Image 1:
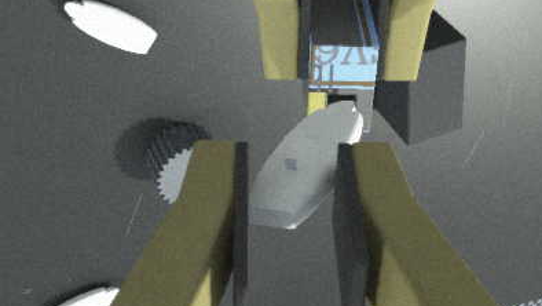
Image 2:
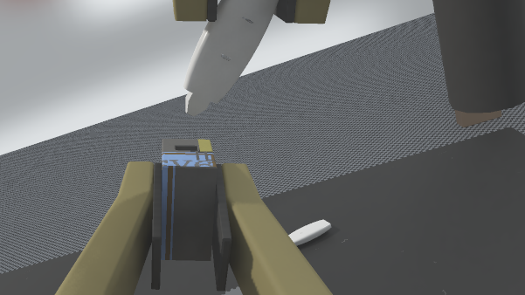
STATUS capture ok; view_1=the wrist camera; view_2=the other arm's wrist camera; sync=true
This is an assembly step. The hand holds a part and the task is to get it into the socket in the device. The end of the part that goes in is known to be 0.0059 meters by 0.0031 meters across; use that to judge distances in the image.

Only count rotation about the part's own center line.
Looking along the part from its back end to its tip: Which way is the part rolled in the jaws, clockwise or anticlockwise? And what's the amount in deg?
14° anticlockwise
